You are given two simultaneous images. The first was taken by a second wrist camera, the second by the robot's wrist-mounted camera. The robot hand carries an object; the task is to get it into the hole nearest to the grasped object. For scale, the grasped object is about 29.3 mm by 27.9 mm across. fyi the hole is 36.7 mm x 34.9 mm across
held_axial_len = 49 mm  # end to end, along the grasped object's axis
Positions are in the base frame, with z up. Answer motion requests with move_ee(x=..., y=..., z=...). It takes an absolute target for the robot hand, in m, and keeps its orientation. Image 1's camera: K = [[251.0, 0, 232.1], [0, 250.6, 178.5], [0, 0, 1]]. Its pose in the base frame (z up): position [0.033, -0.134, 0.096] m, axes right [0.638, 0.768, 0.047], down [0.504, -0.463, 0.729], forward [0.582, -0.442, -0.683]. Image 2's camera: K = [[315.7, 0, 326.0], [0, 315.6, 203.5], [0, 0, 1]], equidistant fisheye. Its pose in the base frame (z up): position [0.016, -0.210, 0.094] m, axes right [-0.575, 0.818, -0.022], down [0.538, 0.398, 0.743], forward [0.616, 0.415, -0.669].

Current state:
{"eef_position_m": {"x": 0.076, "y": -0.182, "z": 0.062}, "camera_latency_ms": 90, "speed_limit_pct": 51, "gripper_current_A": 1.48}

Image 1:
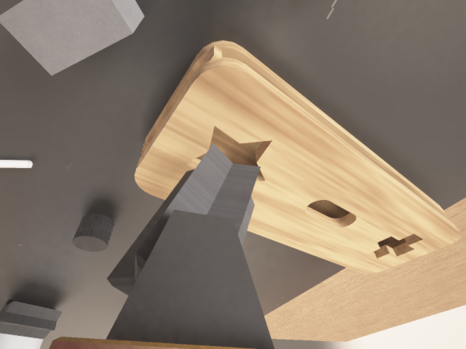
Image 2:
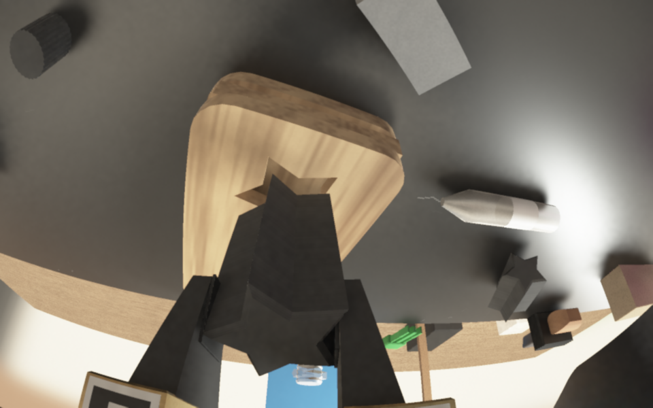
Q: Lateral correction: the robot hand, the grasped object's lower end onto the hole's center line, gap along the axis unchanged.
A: move_ee(x=0.079, y=-0.181, z=0.062)

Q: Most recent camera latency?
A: 90 ms
